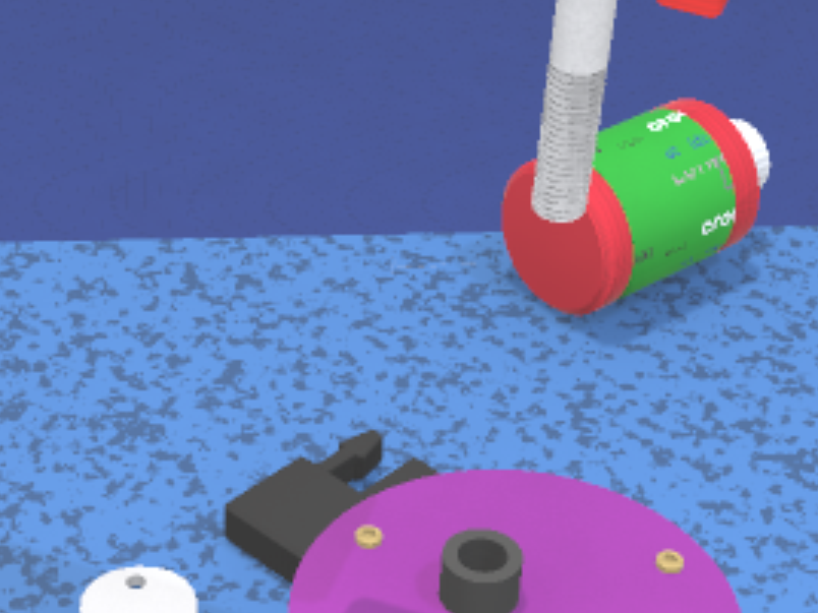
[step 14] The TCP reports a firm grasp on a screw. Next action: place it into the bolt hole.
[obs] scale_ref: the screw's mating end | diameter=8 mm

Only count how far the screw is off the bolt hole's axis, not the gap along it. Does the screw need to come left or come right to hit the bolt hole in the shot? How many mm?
Left, 6 mm

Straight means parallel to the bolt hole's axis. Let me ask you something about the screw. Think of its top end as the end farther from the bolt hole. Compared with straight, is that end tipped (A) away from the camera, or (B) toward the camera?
B

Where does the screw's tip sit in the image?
(558, 205)

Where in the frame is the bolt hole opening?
(482, 555)

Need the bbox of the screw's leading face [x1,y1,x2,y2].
[532, 188, 585, 223]

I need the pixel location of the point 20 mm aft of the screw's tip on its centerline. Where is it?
(574, 91)

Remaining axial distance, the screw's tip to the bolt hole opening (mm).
67 mm

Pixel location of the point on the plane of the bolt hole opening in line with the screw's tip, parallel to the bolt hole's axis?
(518, 555)

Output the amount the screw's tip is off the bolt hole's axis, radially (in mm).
6
